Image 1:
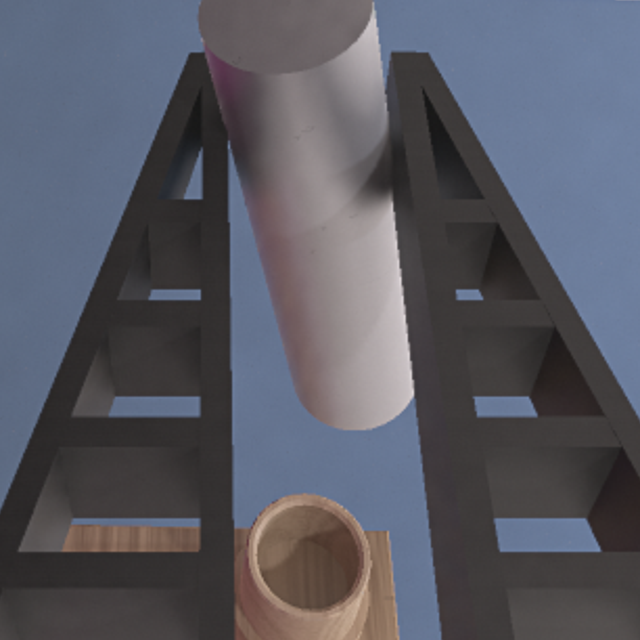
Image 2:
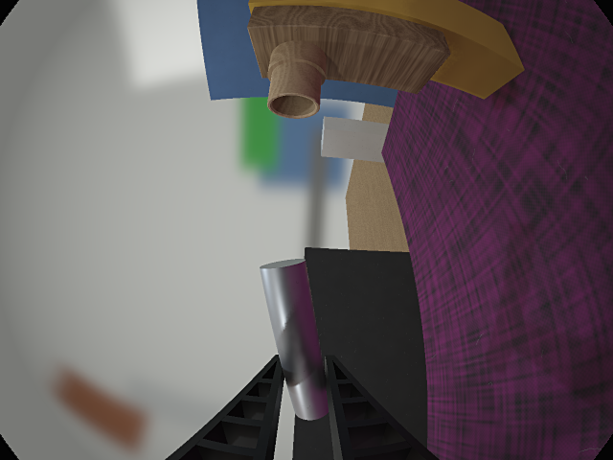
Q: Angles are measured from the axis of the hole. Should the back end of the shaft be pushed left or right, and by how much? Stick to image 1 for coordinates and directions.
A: Right, 12°
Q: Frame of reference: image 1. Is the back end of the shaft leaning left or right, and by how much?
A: Left, 12°
